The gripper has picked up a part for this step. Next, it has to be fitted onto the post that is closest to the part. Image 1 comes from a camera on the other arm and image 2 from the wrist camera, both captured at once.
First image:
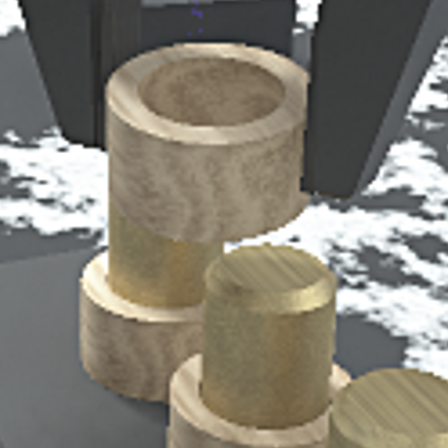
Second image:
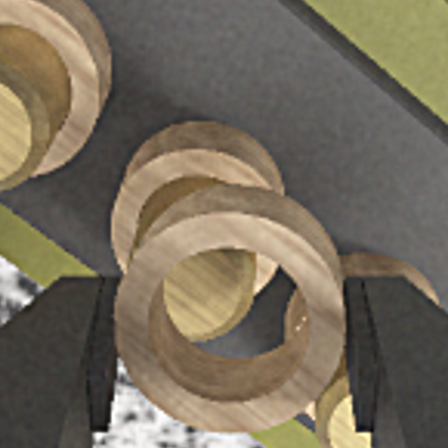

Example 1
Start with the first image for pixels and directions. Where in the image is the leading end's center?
(209, 187)
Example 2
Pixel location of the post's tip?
(271, 266)
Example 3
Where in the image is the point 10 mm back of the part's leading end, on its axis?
(211, 121)
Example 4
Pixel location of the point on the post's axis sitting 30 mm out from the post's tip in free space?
(284, 60)
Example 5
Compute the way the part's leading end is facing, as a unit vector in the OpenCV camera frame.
[0.01, 0.86, 0.50]
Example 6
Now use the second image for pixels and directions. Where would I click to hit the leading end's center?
(236, 288)
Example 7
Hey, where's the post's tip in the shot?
(188, 288)
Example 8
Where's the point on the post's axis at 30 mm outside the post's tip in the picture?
(171, 397)
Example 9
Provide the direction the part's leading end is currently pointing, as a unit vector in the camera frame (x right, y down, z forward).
[0.08, -0.36, 0.93]
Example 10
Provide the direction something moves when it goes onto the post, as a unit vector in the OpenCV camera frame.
[0.04, -0.47, 0.88]
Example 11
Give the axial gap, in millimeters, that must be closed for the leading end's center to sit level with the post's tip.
12.7 mm
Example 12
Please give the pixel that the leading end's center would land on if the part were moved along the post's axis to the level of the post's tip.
(239, 249)
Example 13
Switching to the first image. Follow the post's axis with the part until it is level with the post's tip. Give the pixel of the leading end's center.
(206, 272)
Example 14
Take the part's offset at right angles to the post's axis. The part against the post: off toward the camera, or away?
toward the camera
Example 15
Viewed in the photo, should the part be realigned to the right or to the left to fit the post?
Right
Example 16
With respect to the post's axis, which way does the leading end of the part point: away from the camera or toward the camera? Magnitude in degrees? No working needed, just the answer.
away, 7 deg
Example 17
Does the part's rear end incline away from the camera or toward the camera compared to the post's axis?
toward
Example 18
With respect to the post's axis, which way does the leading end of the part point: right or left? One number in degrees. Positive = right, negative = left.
1
